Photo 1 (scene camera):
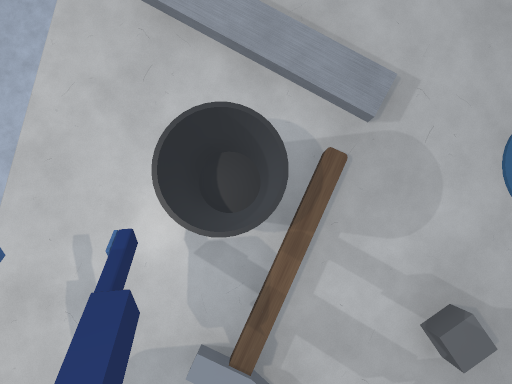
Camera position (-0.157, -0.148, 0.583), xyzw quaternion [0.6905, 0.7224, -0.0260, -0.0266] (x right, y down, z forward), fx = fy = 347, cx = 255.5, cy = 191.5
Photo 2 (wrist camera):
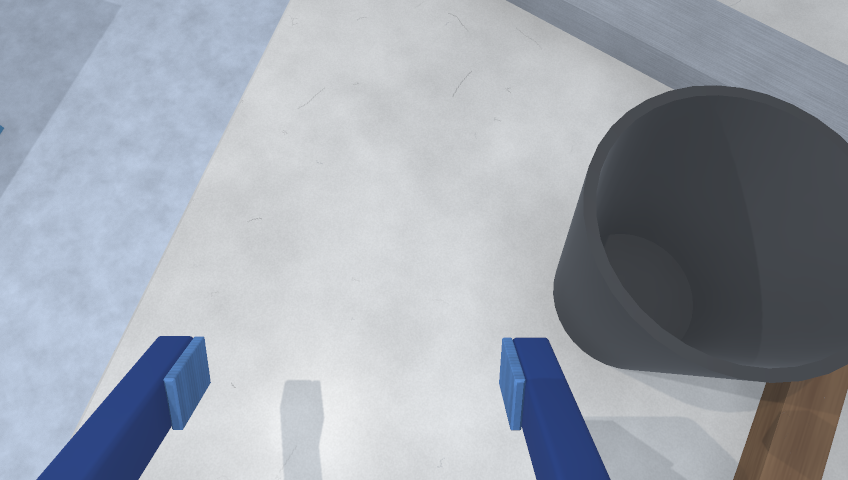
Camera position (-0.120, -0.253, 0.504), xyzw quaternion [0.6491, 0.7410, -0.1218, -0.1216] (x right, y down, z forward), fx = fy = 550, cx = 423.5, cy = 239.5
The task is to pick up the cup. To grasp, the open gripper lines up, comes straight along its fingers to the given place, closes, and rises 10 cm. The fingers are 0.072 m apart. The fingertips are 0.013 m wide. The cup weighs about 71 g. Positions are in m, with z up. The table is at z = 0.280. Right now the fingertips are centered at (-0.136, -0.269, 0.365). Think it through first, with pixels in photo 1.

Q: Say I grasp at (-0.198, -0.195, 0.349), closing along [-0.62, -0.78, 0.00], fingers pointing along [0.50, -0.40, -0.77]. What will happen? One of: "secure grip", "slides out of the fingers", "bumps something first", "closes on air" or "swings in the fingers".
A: Open fingertips: (150, 120) and (228, 188)
Their height above the table: 0.069 m
Way in: clear.
The fingers overlap it by 0.028 m from their tips.
Width at the pads: 0.005 m
Once gripped, the pads press on it about 15° from head-on.
Weight: about 71 g
Center of mass: (226, 177)
The pads can hold that.
Answer: secure grip
